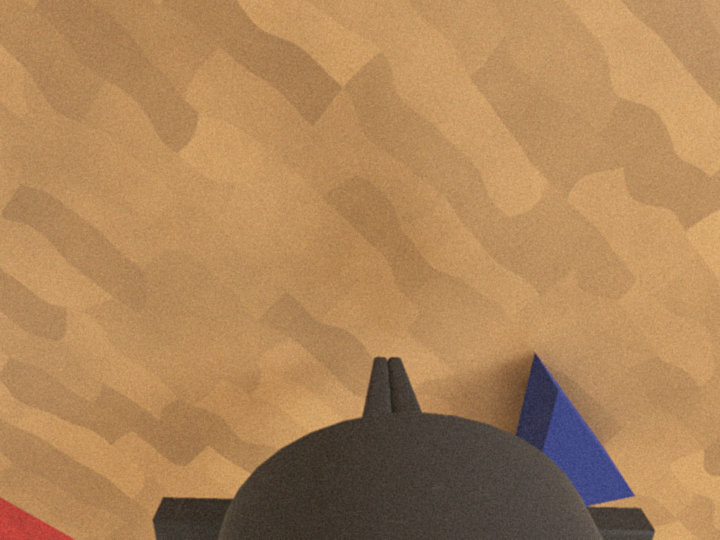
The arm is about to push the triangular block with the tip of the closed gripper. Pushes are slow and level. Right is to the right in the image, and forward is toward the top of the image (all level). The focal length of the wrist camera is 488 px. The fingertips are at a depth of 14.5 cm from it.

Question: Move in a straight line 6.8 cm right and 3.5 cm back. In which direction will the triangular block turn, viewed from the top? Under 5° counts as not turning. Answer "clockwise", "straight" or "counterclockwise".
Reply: clockwise

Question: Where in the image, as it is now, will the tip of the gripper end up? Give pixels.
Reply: (593, 460)

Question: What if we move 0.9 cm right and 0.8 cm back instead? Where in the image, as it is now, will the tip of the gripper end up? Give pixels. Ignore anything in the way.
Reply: (414, 388)

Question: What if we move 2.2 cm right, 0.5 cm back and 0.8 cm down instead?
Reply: (453, 366)

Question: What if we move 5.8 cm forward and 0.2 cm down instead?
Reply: (391, 168)

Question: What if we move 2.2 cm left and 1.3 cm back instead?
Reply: (314, 403)
